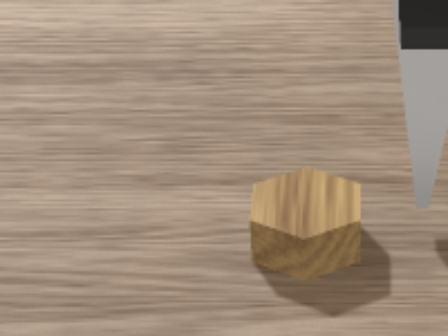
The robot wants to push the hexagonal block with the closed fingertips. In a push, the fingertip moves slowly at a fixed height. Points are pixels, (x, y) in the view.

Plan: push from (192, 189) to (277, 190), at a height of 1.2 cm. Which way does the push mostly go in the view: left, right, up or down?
right

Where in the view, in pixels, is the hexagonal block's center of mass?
(306, 222)

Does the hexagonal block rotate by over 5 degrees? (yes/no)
yes
